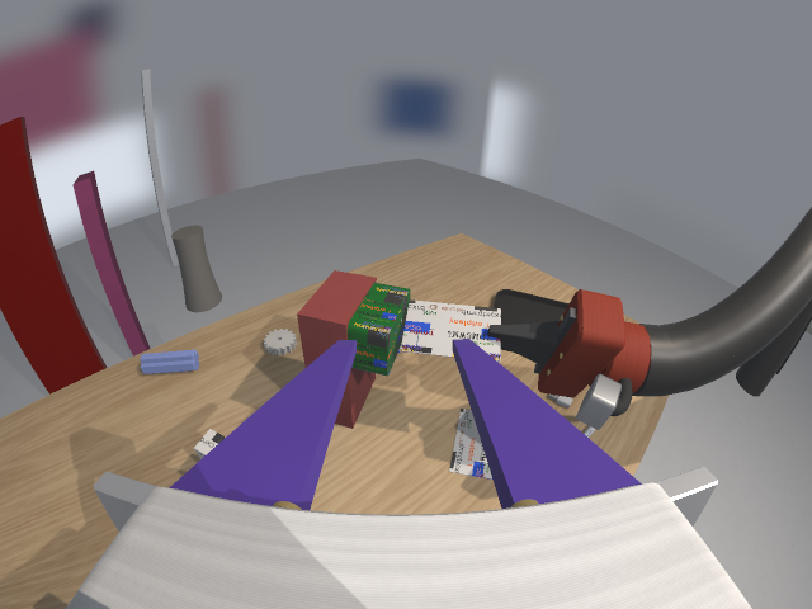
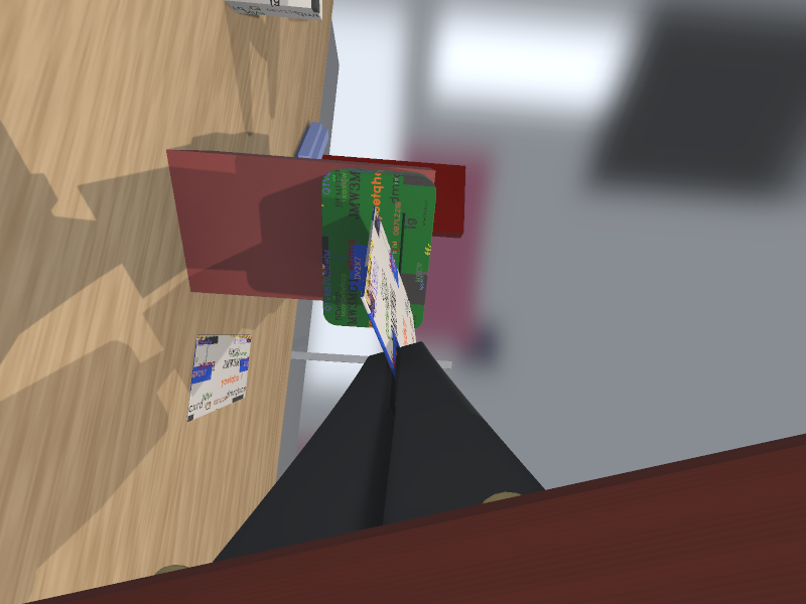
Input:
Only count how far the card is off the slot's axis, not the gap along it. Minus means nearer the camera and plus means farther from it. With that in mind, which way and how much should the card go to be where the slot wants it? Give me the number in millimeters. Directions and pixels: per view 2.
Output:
+5.3 mm
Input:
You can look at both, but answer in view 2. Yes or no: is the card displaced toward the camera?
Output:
Yes
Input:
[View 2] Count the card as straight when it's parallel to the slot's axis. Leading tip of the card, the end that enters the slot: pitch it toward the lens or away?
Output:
Away
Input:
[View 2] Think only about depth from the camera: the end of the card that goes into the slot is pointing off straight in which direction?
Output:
Toward the camera
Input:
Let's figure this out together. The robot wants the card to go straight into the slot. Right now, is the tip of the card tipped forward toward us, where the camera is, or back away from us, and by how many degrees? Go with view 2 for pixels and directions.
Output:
Forward toward us, 5.1 degrees.
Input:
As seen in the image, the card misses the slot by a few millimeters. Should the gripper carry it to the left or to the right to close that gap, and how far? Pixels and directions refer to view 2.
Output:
To the right, 3.0 mm
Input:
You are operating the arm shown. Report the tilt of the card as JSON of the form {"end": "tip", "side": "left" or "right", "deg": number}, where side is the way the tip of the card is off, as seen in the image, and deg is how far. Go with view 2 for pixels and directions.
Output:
{"end": "tip", "side": "left", "deg": 2.6}
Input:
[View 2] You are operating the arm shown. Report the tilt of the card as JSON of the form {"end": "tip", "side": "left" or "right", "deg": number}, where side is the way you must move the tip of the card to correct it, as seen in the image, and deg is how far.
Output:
{"end": "tip", "side": "right", "deg": 2.6}
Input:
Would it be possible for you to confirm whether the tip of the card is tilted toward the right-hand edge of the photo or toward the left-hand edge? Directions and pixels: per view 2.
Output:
It is tilted toward the left-hand edge.
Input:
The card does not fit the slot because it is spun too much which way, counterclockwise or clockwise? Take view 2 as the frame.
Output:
counterclockwise
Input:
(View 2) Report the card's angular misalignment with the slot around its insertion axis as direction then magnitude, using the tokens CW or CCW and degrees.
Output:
CCW 22.0
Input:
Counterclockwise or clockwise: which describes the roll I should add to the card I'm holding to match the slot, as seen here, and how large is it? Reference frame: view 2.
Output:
Clockwise, 22.0°.
